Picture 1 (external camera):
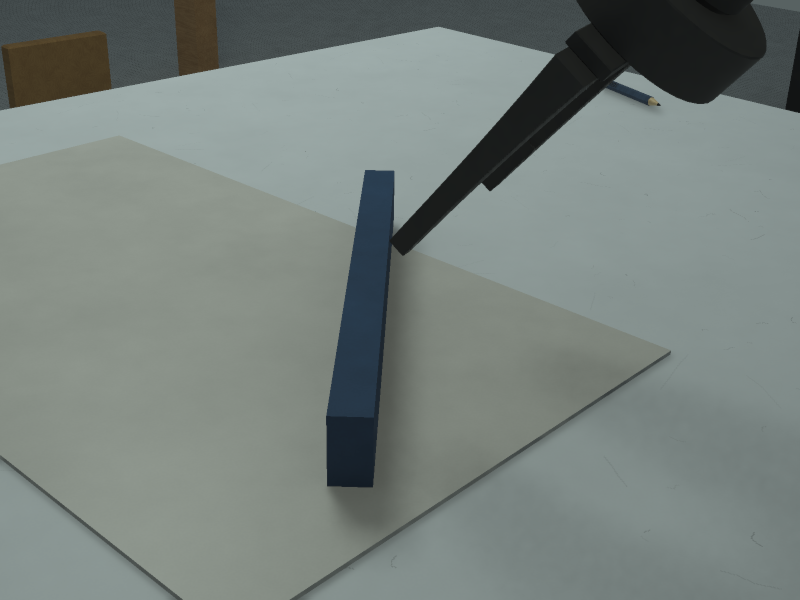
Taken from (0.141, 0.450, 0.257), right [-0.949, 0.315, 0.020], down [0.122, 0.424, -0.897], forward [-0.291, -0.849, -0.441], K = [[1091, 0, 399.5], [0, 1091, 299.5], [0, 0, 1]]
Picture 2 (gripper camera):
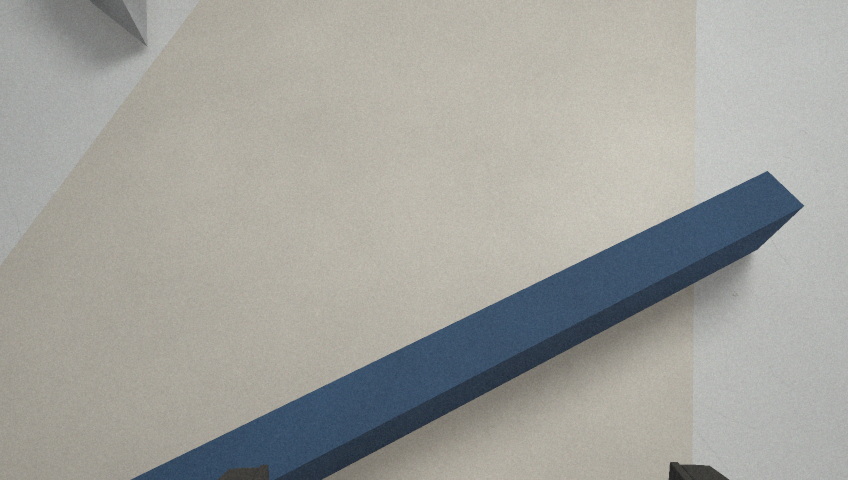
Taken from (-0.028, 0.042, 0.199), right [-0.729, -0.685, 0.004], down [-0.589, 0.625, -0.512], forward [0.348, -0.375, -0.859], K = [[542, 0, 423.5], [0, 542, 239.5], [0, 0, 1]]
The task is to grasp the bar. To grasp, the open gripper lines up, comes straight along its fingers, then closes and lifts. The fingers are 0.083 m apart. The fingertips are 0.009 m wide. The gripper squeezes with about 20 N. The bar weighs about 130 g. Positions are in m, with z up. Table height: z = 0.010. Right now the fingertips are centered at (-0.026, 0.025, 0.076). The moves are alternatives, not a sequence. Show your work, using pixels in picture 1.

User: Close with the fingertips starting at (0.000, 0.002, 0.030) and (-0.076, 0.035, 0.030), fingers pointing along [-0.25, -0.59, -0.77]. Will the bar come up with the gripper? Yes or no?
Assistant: Open fingertips: (374, 292) and (549, 301)
Their height above the table: 0.020 m
Way in: a finger hits the bar at (370, 283).
Answer: No

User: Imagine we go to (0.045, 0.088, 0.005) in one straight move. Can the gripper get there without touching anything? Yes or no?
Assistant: Path of the gripper's tip: (445, 212) to (330, 448)
Height above the table: 0.066 m to -0.005 m
After 0.055 m, a finger hits the bar at (351, 364).
Answer: No

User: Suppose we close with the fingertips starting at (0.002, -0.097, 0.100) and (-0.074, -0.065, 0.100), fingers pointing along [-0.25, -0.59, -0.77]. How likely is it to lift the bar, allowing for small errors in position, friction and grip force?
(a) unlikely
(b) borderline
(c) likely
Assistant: Open fingertips: (316, 92) and (474, 99)
Their height above the table: 0.090 m
Way in: clear.
Between the pads: nothing. They close 0.074 m short of it.
Answer: a

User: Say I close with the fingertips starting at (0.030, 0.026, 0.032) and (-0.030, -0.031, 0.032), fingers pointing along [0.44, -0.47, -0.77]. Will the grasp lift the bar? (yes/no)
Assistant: Open fingertips: (327, 318) and (412, 254)
Their height above the table: 0.022 m
Way in: a finger hits the bar at (350, 307).
Answer: no

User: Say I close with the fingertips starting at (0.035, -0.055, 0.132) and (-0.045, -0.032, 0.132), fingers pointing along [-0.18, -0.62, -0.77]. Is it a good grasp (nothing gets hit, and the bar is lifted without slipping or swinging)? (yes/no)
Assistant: Open fingertips: (271, 55) and (447, 57)
Their height above the table: 0.122 m
Way in: clear.
Between the pads: nothing. They close 0.115 m short of it.
Answer: no

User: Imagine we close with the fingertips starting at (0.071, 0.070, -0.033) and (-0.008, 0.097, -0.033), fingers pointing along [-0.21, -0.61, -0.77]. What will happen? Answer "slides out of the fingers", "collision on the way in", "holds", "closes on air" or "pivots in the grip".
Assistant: Open fingertips: (263, 509) and (455, 513)
Their height above the table: -0.043 m
Way in: a finger hits the table at (465, 489).
Answer: collision on the way in
